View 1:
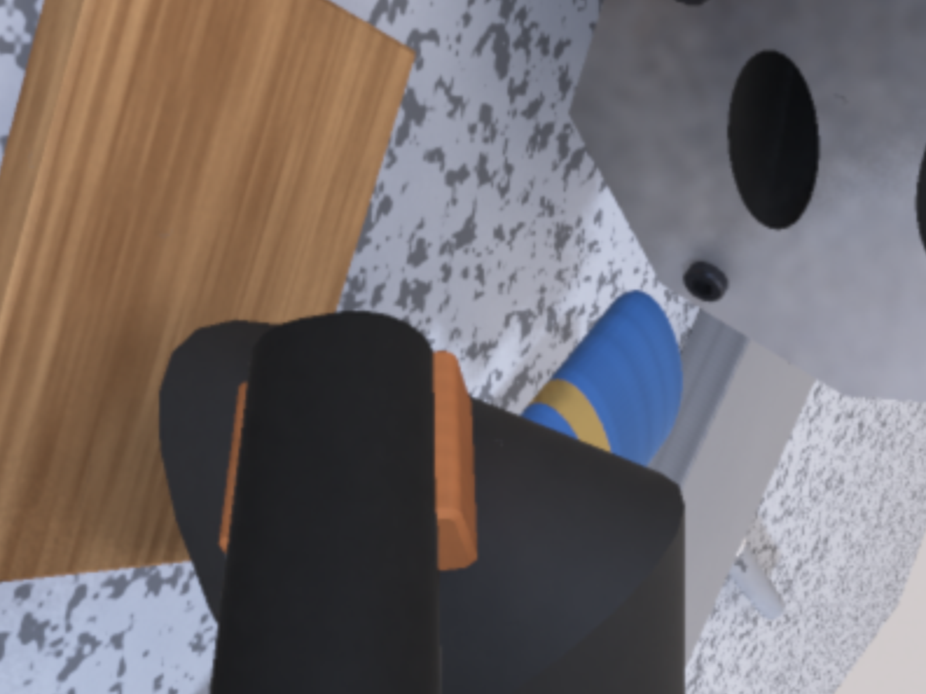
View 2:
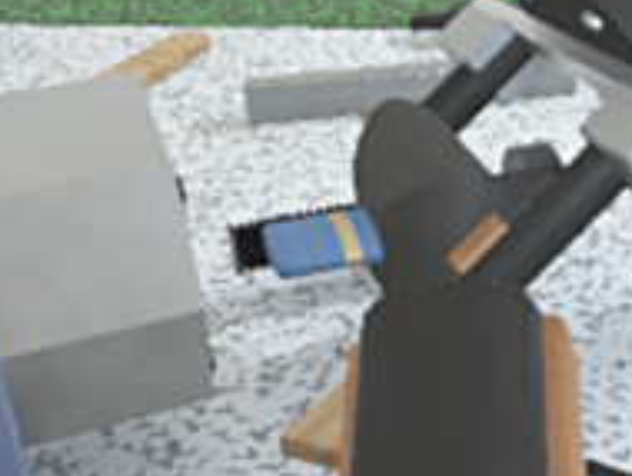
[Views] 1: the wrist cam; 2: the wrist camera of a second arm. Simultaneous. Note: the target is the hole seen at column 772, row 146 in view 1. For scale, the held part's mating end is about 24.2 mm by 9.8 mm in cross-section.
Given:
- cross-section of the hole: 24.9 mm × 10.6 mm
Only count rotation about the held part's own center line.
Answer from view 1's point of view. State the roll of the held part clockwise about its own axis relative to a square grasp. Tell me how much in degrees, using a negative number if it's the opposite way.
0
